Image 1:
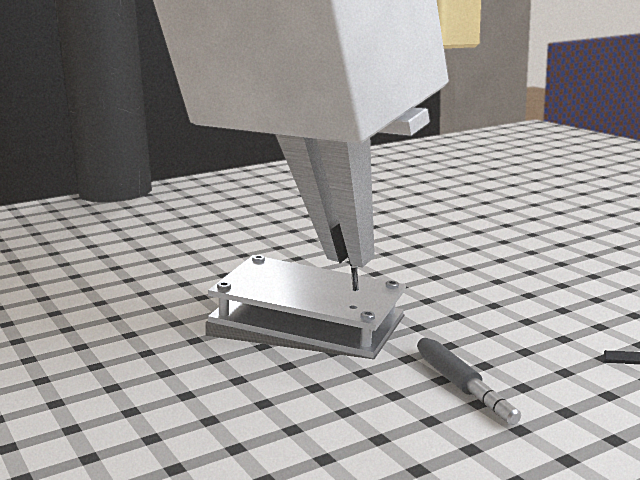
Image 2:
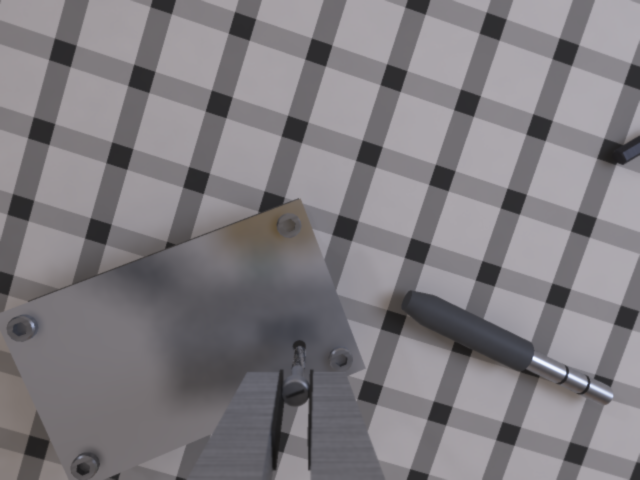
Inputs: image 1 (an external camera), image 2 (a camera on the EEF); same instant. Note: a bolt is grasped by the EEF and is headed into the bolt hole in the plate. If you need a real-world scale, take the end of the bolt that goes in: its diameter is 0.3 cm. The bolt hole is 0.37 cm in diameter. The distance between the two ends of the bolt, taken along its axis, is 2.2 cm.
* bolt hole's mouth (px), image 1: (353, 307)
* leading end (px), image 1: (355, 290)
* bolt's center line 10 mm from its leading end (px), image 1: (354, 269)
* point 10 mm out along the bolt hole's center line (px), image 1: (354, 287)
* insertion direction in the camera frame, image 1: [-0.05, 0.94, 0.35]
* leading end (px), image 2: (300, 351)
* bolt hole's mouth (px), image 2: (299, 346)
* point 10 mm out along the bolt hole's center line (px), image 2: (301, 359)
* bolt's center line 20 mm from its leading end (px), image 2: (295, 390)
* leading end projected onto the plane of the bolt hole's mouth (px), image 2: (298, 342)
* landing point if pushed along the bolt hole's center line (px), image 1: (354, 306)
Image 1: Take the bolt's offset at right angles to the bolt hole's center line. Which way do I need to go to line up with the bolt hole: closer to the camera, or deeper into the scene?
Closer to the camera.
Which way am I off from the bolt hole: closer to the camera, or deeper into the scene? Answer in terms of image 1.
Deeper into the scene.
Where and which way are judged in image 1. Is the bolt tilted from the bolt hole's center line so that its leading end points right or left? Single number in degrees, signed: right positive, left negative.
+8
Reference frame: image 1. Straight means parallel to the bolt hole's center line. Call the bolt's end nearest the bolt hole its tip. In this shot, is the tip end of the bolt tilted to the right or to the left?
It's tilted to the right.
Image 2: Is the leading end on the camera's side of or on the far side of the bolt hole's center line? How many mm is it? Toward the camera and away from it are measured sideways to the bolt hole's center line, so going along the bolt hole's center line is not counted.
camera's side, 1.2 mm
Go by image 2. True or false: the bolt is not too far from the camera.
True
